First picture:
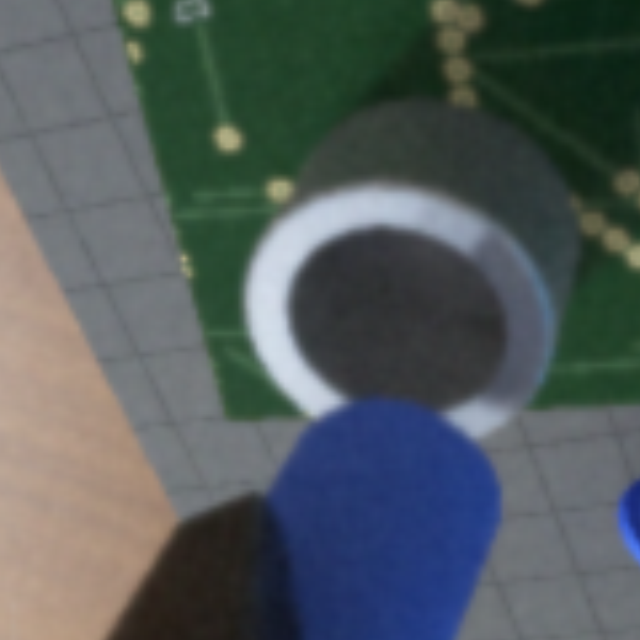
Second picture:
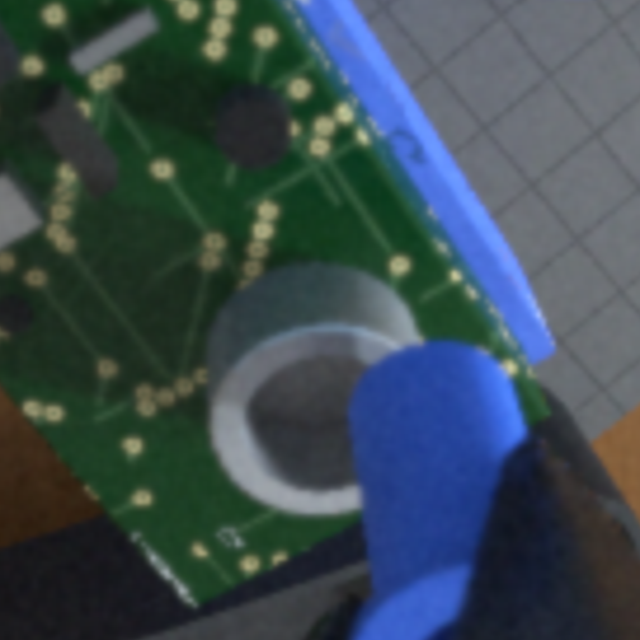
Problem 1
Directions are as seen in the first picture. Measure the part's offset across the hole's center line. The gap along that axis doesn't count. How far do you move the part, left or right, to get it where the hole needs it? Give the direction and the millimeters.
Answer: 4 mm left
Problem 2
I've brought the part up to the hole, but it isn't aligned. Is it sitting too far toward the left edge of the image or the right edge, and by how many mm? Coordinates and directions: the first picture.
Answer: The right edge, 4 mm
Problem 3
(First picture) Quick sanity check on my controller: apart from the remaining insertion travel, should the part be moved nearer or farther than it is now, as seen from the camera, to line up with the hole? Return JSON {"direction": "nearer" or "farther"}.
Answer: {"direction": "nearer"}
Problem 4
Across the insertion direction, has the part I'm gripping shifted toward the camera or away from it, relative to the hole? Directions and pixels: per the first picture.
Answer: It has shifted away from the camera.
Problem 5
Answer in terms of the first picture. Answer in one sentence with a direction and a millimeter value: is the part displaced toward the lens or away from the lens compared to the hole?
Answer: It is displaced 9 mm away from the lens.
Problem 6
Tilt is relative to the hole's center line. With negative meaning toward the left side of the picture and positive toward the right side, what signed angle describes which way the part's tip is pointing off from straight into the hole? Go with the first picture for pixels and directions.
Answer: +2.9°
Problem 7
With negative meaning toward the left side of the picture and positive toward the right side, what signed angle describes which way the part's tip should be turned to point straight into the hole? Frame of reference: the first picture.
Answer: -2.9°
